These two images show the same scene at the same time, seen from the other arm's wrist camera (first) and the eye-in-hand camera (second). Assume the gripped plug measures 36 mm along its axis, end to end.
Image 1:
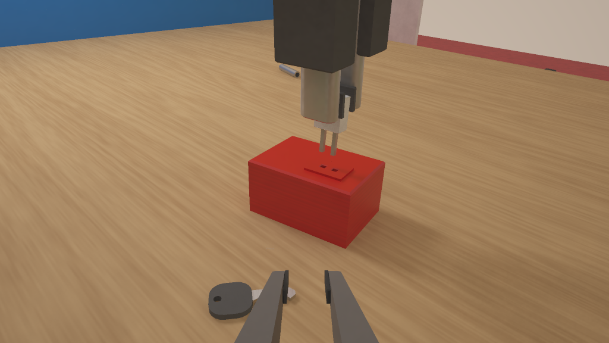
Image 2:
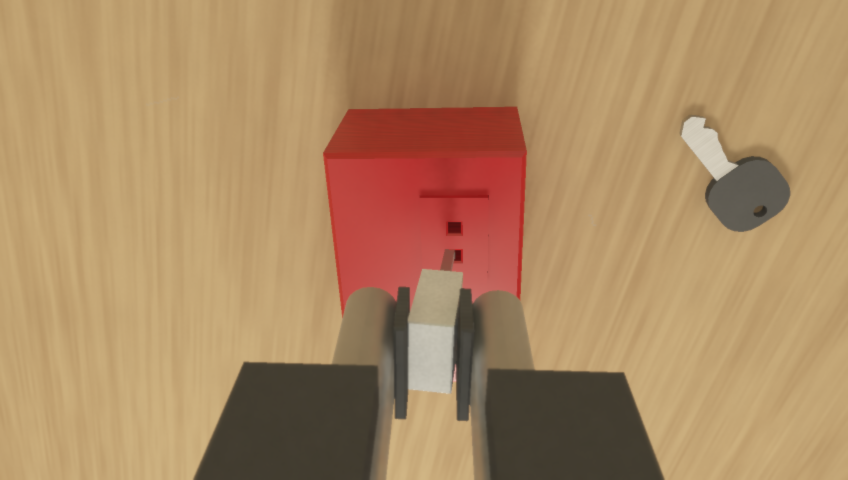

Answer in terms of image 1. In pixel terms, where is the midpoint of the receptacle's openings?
[328, 167]

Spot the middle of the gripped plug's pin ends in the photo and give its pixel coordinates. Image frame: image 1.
[327, 153]

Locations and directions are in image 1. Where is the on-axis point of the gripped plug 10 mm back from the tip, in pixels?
[329, 137]

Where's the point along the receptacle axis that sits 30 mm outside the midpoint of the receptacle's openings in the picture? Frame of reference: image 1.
[331, 121]

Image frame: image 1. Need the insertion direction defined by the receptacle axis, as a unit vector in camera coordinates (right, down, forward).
[-0.03, 0.88, 0.47]

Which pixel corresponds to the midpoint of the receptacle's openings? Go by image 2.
[454, 242]

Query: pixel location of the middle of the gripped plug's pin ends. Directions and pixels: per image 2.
[449, 267]

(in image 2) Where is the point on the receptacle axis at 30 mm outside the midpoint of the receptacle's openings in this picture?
[451, 309]

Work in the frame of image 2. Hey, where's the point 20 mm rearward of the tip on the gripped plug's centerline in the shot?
[439, 314]

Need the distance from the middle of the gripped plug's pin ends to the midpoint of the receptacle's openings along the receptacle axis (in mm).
8.8

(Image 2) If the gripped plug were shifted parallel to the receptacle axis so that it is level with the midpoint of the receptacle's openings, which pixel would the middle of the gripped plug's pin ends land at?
[450, 250]

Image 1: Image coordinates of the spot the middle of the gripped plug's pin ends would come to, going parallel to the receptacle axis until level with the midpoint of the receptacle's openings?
[326, 166]

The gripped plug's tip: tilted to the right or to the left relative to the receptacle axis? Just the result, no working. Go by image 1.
Left

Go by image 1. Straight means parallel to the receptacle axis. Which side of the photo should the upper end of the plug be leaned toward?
The left.

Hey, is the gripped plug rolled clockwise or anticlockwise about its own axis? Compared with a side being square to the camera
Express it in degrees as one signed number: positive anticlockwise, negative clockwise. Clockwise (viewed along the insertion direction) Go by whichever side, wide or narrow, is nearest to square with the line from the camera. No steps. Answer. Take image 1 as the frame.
-30

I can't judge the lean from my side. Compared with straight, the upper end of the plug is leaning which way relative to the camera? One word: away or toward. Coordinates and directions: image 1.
away

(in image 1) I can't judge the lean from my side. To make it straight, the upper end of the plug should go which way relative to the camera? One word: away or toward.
toward

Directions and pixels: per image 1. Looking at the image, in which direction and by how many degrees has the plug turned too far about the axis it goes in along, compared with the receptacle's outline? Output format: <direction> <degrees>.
clockwise 3

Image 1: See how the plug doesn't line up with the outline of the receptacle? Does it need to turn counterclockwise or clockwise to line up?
counterclockwise

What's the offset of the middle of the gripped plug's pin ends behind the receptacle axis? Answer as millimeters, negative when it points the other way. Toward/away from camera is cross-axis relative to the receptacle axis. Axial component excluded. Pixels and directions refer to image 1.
+2.1

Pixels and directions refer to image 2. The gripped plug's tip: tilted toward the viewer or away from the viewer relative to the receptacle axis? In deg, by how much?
0 degrees

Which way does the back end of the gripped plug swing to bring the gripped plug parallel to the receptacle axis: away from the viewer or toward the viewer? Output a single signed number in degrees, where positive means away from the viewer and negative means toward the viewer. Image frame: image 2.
0

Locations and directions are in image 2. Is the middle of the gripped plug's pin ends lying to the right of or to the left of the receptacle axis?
Left

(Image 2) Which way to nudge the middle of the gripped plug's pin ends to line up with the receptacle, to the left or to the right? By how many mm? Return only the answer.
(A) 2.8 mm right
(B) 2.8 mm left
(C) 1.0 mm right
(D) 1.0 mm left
C
